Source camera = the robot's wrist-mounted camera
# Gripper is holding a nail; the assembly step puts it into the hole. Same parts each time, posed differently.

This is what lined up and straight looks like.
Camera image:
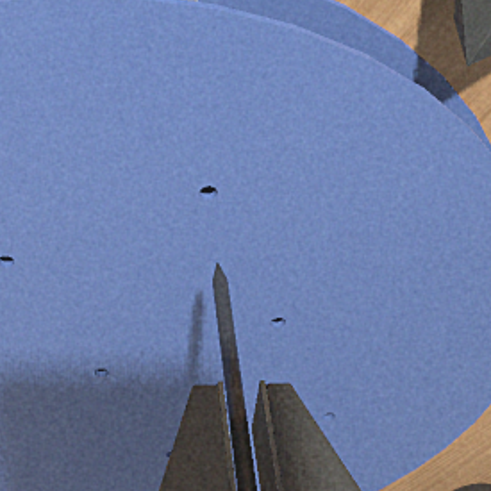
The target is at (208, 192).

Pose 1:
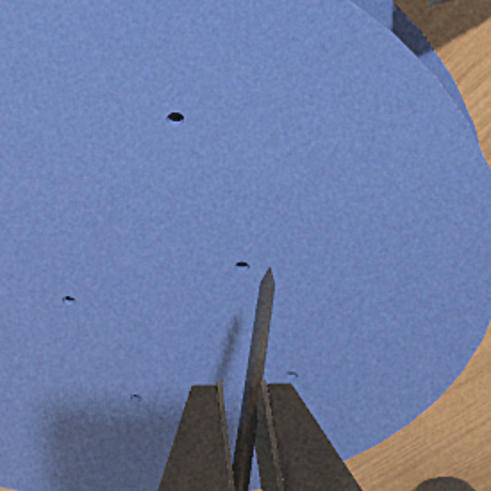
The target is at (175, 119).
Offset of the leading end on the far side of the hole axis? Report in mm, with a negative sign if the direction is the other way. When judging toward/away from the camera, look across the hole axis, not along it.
8.7
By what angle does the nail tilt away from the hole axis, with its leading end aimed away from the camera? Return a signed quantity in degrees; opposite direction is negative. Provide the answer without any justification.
1
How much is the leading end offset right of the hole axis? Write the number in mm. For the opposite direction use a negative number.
17.0
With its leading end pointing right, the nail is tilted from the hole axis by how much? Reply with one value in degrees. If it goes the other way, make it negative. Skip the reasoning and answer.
8
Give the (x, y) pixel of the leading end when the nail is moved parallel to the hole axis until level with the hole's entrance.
(264, 156)

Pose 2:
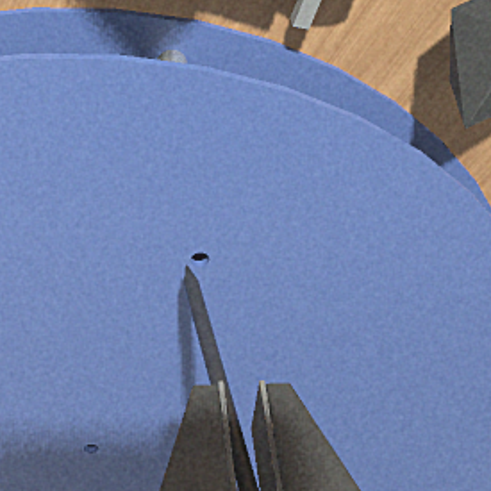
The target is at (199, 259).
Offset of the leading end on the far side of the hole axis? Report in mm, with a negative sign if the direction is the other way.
-4.2
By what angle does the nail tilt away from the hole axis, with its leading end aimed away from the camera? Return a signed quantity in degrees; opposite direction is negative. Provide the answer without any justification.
-5
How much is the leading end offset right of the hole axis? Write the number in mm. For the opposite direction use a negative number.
-2.4
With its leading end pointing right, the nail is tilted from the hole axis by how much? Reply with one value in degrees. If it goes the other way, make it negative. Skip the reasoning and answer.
-7
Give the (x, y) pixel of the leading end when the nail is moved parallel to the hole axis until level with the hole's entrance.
(184, 243)

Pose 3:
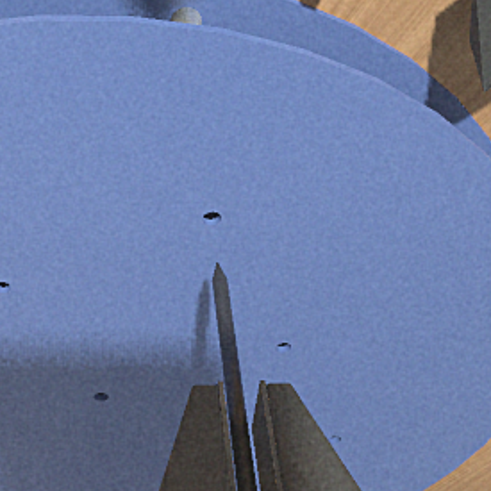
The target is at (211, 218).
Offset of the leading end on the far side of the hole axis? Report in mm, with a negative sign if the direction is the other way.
0.3
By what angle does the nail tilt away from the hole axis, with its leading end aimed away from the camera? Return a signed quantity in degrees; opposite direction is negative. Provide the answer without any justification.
0
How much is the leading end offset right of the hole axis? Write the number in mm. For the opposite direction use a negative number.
-0.1
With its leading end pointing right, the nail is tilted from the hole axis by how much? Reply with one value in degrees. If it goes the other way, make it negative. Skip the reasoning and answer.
0
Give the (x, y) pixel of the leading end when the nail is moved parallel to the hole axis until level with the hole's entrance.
(211, 219)
